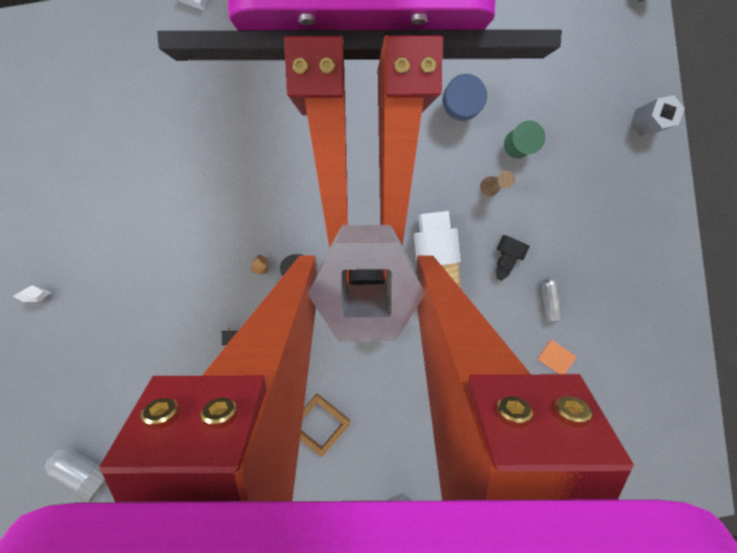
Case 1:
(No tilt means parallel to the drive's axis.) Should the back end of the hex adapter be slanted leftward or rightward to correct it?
It should be slanted rightward.
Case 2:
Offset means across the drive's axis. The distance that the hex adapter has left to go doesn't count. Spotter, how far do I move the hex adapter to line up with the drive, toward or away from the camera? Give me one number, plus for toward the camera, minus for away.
-11.9 mm
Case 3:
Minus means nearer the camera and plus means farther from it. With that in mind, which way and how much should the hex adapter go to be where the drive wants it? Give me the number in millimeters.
+11.9 mm
